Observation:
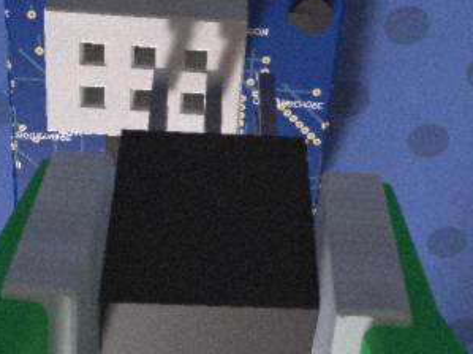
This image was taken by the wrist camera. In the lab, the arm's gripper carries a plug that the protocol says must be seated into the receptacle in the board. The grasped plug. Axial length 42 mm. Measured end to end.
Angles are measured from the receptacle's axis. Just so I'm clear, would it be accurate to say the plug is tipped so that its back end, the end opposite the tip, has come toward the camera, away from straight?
No
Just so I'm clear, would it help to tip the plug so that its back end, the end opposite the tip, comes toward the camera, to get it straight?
Yes
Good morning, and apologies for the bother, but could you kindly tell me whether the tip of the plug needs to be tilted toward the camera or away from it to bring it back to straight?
Away
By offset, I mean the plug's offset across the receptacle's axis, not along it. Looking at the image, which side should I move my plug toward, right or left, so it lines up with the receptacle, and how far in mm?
Left, 11.0 mm
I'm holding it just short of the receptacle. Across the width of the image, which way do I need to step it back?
To the left.
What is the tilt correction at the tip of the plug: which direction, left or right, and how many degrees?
Right, 2°
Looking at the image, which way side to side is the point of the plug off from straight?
Left
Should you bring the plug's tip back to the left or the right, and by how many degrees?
The right, 2°
